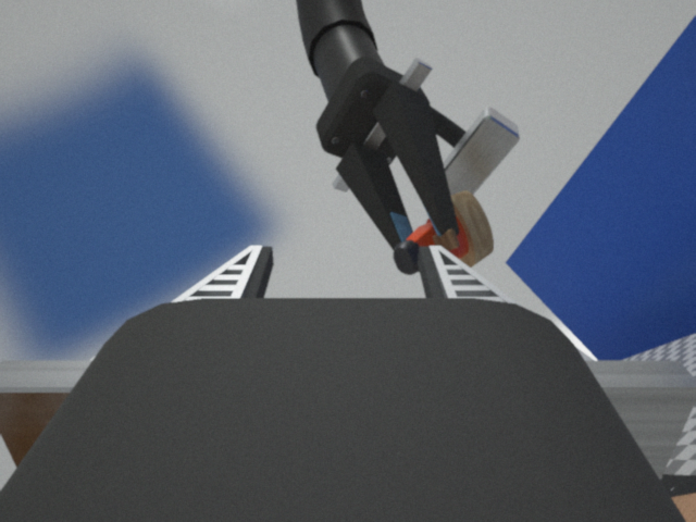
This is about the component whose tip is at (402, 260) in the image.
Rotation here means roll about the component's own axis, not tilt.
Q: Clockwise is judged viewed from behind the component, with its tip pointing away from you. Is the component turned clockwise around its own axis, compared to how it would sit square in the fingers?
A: no
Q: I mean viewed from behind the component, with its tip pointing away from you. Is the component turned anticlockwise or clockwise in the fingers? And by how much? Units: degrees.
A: 24 degrees anticlockwise
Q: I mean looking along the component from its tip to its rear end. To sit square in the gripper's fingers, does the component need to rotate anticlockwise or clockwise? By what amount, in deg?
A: 24 degrees anticlockwise
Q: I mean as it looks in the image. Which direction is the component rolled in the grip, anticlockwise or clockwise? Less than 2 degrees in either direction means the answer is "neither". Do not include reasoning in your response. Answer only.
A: clockwise
